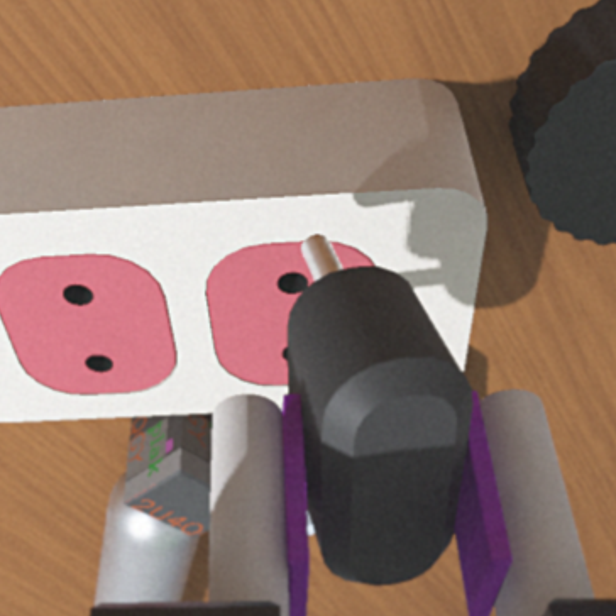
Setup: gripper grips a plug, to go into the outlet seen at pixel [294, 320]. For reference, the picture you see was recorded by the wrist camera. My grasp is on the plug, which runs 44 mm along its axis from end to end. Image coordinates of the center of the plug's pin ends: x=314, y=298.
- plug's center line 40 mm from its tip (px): x=390, y=475
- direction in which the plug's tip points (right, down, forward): [-0.16, -0.58, 0.80]
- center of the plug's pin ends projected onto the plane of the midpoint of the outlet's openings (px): x=310, y=237
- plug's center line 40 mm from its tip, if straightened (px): x=330, y=524
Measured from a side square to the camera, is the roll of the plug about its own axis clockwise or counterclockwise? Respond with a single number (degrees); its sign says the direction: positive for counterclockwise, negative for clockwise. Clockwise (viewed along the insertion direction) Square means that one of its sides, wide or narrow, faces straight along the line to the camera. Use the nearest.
-19
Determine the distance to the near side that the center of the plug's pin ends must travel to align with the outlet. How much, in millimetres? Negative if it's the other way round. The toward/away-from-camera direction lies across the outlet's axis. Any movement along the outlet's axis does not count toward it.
-19.9
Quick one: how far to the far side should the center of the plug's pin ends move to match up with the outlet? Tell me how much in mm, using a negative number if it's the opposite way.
+19.9
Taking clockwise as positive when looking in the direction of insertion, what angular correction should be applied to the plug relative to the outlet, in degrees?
-3°
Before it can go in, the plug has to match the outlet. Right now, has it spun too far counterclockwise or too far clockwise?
clockwise
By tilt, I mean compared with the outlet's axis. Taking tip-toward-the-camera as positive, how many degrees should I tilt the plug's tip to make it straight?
12 degrees
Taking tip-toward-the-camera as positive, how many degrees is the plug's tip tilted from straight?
-12 degrees
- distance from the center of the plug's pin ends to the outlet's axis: 20.2 mm
